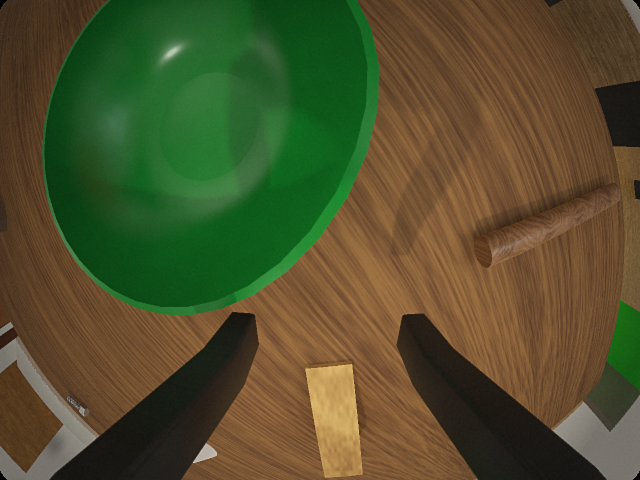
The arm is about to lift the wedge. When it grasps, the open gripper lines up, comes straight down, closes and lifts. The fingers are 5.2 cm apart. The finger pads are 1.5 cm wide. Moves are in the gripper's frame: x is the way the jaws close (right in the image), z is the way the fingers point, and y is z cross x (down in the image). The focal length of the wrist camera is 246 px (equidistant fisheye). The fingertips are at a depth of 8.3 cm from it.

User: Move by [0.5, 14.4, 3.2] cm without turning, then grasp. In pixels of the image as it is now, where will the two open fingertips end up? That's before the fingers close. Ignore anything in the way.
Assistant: [296, 444] and [361, 443]

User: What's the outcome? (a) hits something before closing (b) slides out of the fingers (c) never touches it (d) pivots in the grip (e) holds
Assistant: e

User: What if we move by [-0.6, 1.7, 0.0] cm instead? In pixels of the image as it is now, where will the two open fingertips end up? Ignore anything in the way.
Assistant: [246, 362] and [376, 366]

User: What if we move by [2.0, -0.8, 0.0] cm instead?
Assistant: [311, 314] and [450, 309]
